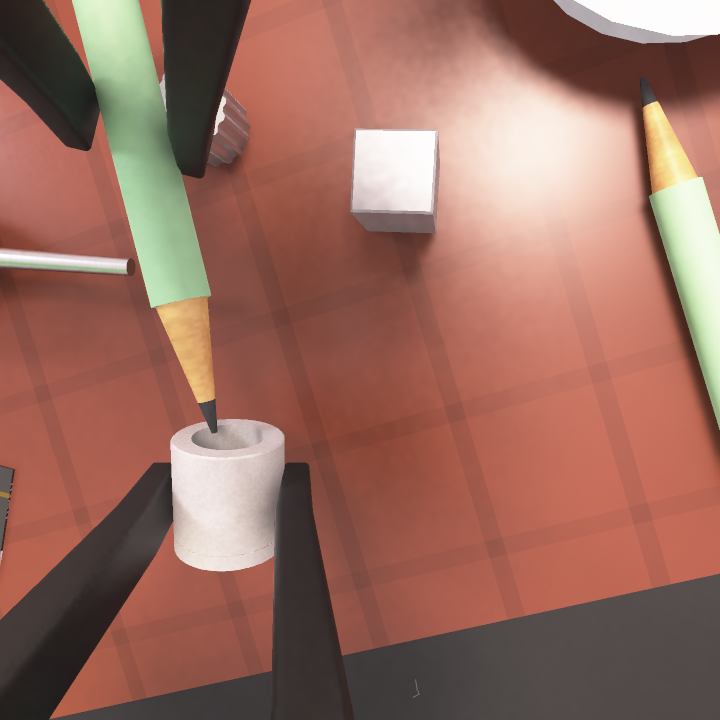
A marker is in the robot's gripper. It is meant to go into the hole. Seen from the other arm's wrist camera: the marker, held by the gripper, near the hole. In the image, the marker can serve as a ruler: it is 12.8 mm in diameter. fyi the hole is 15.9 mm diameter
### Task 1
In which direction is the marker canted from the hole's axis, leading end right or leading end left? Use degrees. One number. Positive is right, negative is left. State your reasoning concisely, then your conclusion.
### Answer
Leading end at x=214, y=432
50 mm back along its center line: x=157, y=207
If it were straight, that would be at x=210, y=199
The difference has a component of 55.1 px left
At about 5.02 px/mm, that's 55.1 / 5.02 = 11.0 mm
Its tail end leans asin(11.0 / 50) = 13° that way, so its leading end points right
Answer: 13
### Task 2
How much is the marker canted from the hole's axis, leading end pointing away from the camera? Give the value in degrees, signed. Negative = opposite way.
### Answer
-10
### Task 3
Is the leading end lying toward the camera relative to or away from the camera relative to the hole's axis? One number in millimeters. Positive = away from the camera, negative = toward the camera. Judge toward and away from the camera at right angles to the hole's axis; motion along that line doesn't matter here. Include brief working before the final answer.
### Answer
Leading end at x=214, y=432, hole at x=228, y=436
Gap along the axis ≈ 0.3 mm
Pushed straight in, it lands at x=214, y=434
Its miss has a component of 2.9 px away from the camera
Scale that way ≈ 1.58 px/mm
Offset = 2.9 / 1.58 = 1.8 mm
Answer: 1.8
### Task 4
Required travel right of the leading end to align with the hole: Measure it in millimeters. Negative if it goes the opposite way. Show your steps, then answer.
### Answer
Leading end at x=214, y=432, hole at x=228, y=436
Gap along the axis ≈ 0.3 mm
Pushed straight in, it lands at x=214, y=434
Its miss has a component of 14.0 px left
Scale that way ≈ 4.66 px/mm
Offset = 14.0 / 4.66 = 3.0 mm
Answer: 3.0
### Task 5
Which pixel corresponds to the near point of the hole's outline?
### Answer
x=229, y=449
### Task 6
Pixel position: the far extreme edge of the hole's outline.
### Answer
x=228, y=424
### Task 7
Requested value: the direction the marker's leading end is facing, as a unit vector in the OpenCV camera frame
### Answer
[0.21, 0.97, 0.11]
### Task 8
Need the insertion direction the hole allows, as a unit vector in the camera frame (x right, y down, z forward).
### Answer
[-0.04, 0.97, 0.23]
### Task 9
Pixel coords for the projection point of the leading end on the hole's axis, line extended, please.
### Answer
x=228, y=435
